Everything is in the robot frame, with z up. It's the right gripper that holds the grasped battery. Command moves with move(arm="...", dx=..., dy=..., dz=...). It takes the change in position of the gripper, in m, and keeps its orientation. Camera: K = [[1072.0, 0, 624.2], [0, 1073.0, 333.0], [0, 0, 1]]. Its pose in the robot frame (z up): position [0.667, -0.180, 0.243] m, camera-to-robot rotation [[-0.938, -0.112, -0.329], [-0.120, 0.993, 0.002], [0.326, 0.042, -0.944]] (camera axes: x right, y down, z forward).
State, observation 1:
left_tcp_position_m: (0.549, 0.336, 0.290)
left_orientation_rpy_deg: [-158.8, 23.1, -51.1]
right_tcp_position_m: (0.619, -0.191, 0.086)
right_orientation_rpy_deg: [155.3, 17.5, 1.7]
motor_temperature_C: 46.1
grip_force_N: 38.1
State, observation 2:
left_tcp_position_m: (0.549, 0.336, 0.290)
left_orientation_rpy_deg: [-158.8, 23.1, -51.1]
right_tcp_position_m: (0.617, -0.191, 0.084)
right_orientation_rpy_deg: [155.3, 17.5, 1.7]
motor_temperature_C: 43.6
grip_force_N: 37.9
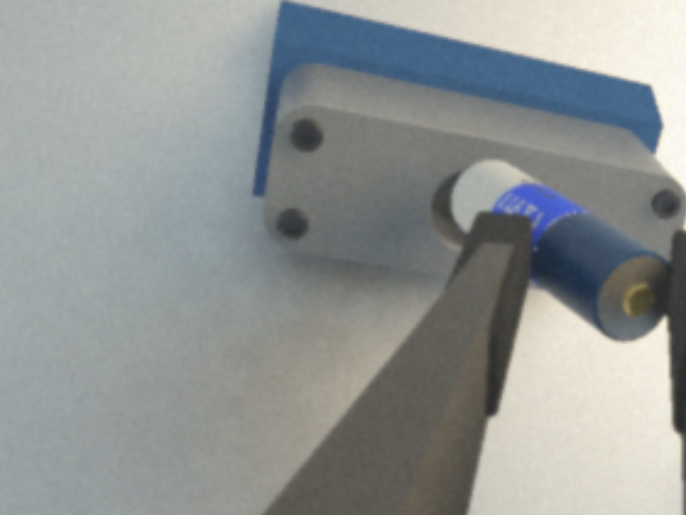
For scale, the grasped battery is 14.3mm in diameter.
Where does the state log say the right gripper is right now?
(0.617, -0.191, 0.084)
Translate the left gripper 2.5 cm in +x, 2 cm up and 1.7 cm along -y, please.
move(arm="left", dx=0.025, dy=-0.017, dz=0.020)
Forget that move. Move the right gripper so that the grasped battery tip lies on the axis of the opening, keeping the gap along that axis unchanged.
move(arm="right", dx=0.000, dy=0.006, dz=-0.002)
